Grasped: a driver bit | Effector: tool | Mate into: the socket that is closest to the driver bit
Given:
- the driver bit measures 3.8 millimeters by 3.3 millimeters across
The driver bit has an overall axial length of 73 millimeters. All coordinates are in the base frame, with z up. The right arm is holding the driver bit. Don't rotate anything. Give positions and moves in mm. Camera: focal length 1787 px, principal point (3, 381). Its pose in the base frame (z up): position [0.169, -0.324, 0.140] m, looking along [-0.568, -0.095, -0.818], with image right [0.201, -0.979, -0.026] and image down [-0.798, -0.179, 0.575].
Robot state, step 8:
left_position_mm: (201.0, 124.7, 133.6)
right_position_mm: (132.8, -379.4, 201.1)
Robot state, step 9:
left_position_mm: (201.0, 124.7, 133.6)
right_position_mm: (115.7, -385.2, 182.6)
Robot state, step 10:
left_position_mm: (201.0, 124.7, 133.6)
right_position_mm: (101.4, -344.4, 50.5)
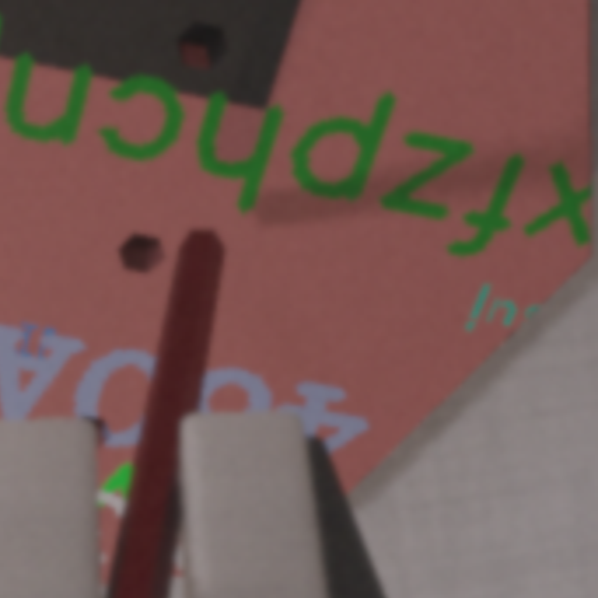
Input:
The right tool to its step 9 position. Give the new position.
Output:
(115.7, -385.2, 182.6)
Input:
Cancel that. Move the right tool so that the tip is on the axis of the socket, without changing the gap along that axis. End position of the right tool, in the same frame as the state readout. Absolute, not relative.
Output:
(96.6, -340.7, 50.5)
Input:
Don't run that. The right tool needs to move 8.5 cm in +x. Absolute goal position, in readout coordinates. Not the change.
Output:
(186.4, -344.4, 50.5)
